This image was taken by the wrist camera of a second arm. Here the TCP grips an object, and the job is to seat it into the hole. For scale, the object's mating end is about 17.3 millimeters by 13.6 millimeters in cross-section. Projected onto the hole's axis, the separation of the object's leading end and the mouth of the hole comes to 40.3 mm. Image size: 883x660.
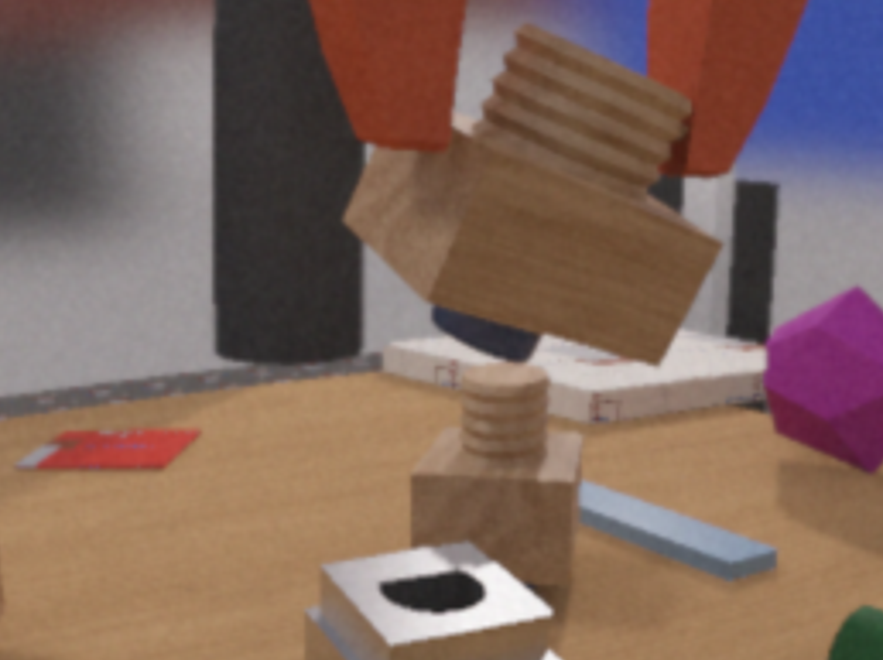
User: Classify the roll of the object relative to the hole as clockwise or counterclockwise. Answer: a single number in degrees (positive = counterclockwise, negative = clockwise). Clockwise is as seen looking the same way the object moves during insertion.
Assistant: 0.0
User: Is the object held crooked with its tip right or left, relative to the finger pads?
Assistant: Left
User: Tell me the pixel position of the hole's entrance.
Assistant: (433, 588)
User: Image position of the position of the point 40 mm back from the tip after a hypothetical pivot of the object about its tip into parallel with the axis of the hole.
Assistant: (502, 77)
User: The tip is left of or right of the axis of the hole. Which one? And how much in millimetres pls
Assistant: Right, 4.4 mm
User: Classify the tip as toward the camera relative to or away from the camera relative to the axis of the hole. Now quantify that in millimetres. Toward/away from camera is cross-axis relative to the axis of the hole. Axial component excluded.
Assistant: Away, 6.3 mm
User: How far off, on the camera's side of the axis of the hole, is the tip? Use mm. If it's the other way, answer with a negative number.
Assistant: -6.3
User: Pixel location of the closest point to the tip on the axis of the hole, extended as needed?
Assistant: (450, 346)
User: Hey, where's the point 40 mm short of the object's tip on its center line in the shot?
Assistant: (592, 101)
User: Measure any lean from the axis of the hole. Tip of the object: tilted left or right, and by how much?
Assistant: Left by 19.3°
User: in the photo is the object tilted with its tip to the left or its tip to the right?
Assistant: left
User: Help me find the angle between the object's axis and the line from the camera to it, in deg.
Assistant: 75.5°
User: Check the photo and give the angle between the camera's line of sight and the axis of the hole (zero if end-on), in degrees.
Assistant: 63.0°
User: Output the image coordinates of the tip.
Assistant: (480, 337)
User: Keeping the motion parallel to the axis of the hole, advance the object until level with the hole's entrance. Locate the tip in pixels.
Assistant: (461, 573)
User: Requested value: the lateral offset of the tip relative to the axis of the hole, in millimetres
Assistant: 7.7 mm
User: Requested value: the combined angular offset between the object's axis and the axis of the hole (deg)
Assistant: 19.4°
